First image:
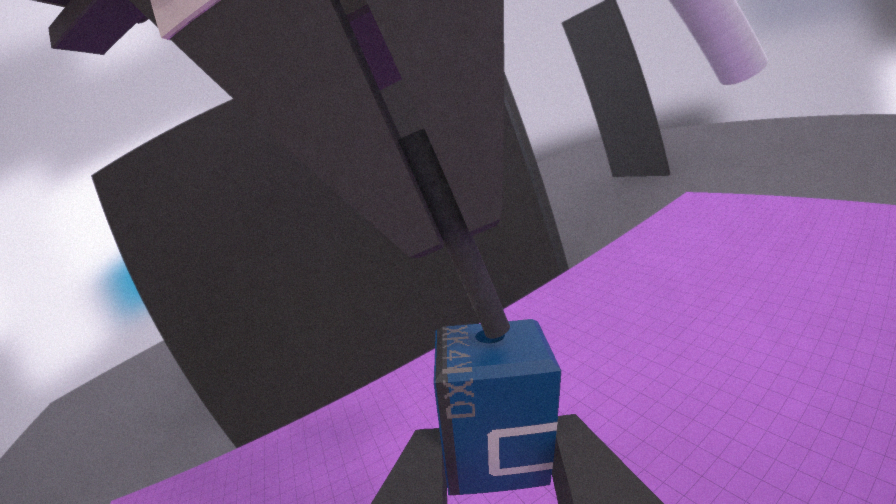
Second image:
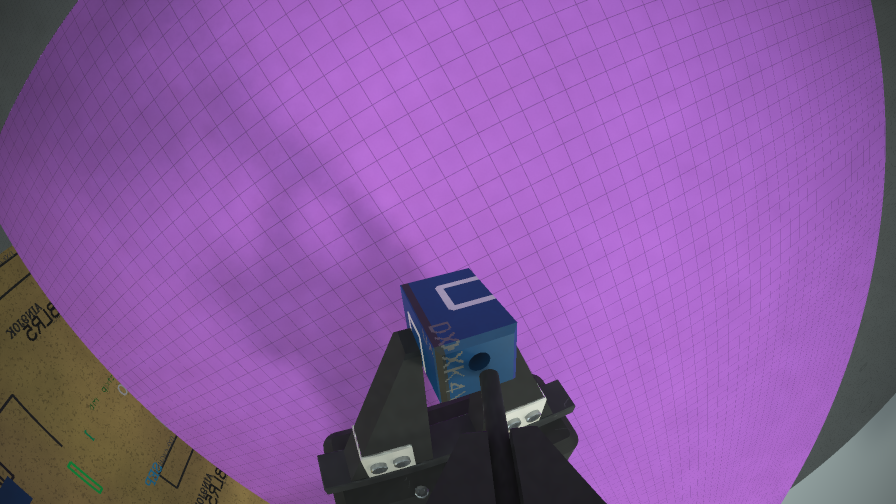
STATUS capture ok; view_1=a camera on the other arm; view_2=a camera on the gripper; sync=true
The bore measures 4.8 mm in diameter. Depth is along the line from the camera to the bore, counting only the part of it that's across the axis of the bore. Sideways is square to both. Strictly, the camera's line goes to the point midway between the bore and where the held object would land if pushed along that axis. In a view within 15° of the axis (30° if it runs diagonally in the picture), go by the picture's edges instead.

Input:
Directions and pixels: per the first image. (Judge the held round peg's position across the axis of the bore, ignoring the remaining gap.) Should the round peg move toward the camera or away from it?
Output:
away
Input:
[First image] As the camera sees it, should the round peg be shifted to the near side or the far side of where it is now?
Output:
the far side
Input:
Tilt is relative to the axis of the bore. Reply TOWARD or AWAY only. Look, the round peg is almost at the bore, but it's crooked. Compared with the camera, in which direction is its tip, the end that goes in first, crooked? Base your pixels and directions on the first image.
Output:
AWAY
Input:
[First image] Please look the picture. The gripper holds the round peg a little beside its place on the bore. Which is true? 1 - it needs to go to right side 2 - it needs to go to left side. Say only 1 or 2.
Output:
2
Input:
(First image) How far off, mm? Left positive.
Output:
-1.3 mm
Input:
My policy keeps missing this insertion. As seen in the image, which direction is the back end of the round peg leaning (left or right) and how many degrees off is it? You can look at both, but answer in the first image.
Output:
Left, 18 degrees
